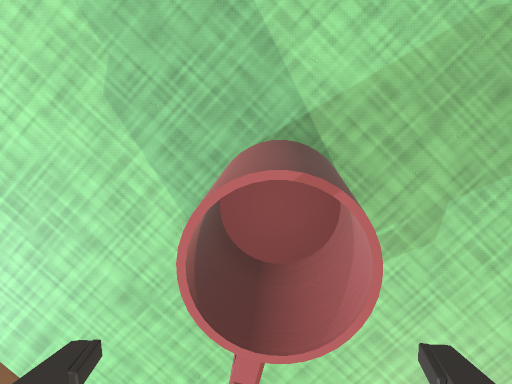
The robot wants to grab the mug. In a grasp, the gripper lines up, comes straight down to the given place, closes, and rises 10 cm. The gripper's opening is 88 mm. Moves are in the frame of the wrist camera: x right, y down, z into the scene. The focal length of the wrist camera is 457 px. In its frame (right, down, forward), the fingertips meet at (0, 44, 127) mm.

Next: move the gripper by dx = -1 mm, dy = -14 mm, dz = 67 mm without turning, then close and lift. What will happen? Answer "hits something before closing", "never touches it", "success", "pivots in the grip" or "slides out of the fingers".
hits something before closing

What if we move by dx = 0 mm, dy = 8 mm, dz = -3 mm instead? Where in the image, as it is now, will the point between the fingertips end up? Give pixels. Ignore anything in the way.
(256, 382)

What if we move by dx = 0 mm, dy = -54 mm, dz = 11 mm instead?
(256, 157)

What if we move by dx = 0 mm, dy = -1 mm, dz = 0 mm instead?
(256, 345)

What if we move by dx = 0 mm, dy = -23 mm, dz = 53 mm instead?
(256, 244)
